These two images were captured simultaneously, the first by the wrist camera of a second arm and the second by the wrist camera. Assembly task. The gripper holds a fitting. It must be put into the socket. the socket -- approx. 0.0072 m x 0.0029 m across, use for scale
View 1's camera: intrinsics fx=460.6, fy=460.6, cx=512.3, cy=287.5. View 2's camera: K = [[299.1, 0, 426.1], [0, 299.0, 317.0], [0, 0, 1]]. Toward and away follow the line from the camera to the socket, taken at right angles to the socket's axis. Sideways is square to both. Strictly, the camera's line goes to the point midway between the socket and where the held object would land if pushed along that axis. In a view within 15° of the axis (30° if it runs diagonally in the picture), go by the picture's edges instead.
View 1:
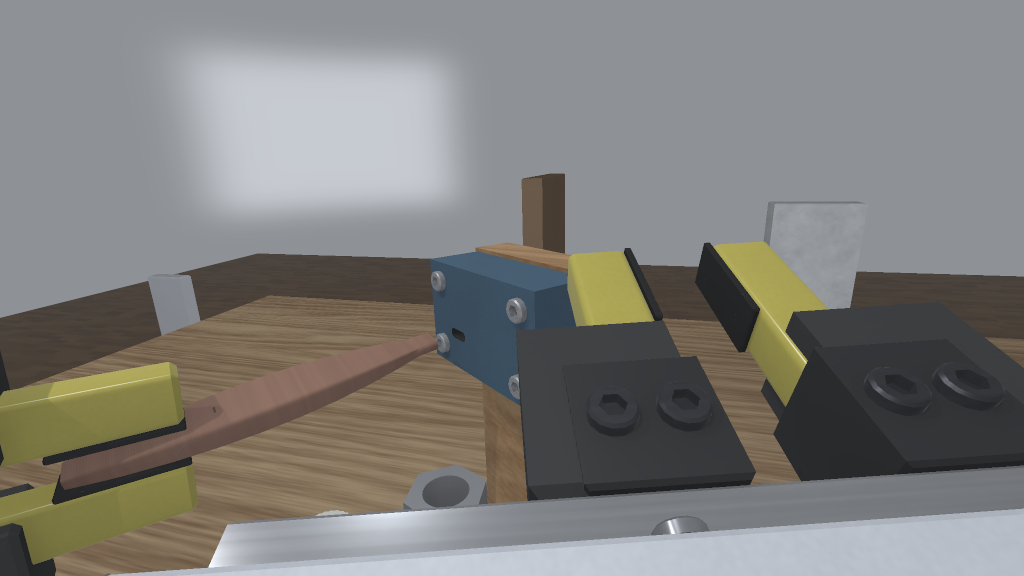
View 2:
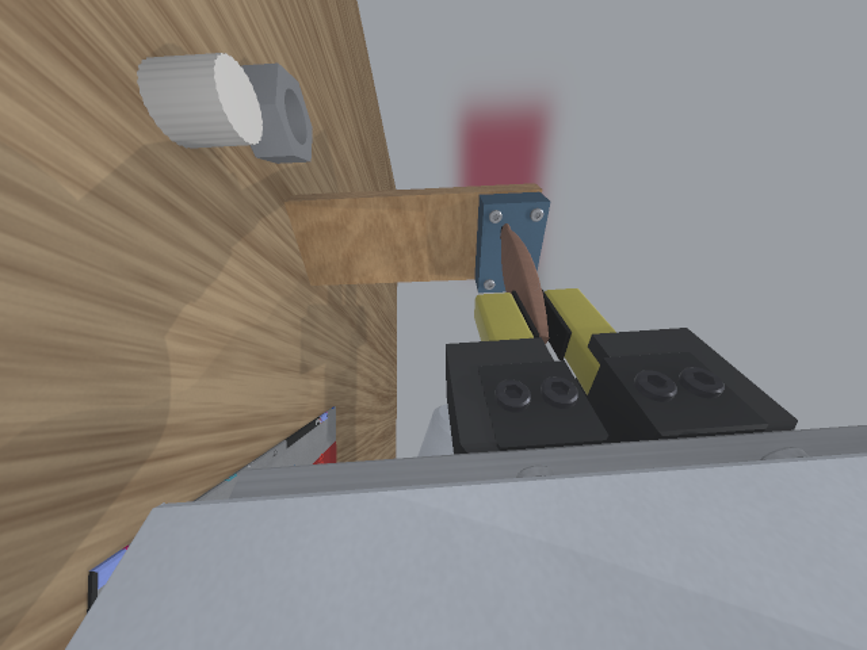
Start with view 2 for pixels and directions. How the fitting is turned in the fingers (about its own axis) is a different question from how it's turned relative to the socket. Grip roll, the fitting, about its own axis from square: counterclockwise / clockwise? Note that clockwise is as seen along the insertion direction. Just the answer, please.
Clockwise

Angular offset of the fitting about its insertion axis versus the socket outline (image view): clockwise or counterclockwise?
clockwise

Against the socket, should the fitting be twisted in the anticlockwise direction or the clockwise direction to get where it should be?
anticlockwise

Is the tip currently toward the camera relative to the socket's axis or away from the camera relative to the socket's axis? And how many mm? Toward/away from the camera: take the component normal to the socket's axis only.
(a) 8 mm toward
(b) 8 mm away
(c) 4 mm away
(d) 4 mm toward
d

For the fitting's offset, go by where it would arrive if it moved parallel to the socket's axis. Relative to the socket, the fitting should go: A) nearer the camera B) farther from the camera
B

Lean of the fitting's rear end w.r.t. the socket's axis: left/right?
Left
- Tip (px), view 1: (432, 340)
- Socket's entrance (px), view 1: (458, 334)
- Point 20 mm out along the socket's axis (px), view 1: (390, 353)
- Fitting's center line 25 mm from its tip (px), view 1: (343, 373)
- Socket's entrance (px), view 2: (503, 232)
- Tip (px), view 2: (504, 230)
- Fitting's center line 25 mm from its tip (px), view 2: (512, 254)
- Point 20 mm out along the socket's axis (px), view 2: (512, 250)
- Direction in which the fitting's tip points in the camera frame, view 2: [0.09, -0.60, 0.79]
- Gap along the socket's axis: 6 mm
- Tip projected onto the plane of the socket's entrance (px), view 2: (501, 225)
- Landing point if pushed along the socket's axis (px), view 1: (452, 335)

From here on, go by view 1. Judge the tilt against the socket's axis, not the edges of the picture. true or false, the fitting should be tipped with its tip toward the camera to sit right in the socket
false

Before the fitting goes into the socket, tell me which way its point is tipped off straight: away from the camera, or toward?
Toward
